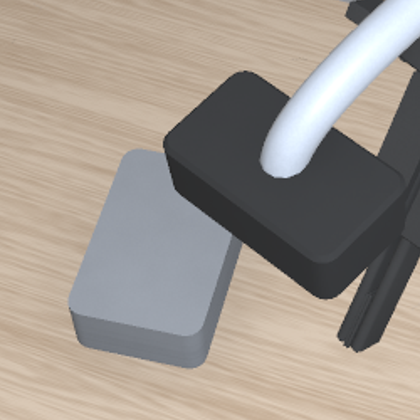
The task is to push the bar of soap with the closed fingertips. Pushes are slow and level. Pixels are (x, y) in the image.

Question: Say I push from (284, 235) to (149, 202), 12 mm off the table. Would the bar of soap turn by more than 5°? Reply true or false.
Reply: true
